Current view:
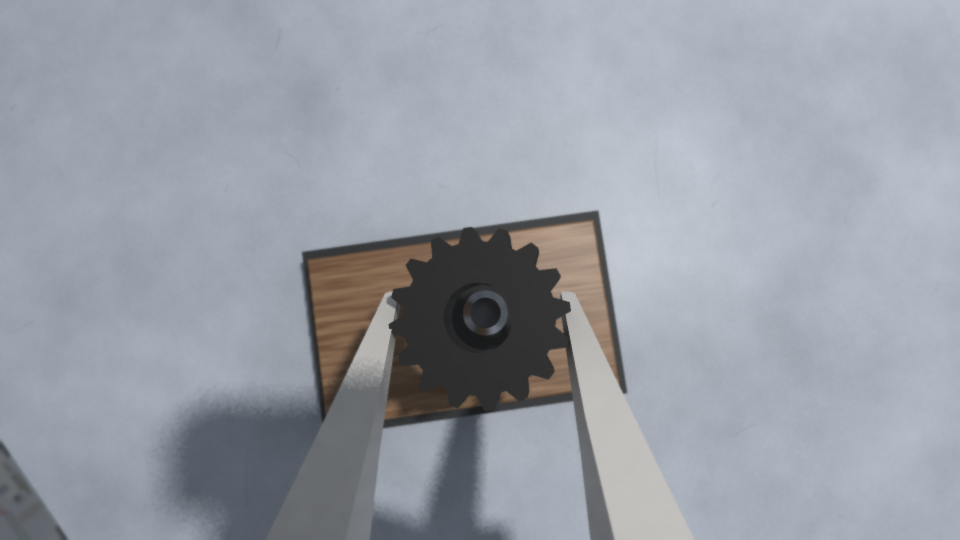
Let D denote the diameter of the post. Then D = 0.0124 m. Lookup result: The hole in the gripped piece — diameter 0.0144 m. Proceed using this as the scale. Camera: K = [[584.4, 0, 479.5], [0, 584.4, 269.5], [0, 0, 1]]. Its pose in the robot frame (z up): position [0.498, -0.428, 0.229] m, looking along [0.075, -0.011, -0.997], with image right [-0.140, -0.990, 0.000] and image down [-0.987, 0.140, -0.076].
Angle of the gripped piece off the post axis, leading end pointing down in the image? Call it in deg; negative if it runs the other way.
-0.1
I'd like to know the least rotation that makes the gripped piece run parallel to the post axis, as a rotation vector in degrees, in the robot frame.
[7, -1, 0]
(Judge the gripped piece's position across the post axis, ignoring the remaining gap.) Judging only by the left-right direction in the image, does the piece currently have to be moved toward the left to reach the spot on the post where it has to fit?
No
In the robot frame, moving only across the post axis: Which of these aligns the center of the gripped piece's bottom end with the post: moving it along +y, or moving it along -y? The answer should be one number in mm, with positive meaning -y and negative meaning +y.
0.8
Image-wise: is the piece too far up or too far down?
Too far down
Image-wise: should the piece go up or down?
Up
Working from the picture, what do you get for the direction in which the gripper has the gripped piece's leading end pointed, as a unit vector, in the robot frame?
[-0.01, -0.12, -0.99]
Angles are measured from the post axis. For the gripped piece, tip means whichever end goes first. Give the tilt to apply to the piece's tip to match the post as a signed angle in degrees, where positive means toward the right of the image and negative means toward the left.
-6.8°
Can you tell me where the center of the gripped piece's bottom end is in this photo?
[483, 317]
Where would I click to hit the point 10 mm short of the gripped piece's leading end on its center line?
[478, 317]
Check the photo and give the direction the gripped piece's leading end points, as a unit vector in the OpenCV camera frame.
[0.12, 0.07, 0.99]
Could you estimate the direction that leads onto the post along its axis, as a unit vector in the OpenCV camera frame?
[0.00, 0.08, 1.00]
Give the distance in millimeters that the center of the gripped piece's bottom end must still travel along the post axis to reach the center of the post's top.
Unclear when looking along the axis: roughly 22 to 39 mm. A side view would help.
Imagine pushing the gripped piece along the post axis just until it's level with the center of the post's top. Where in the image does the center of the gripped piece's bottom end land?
[483, 316]
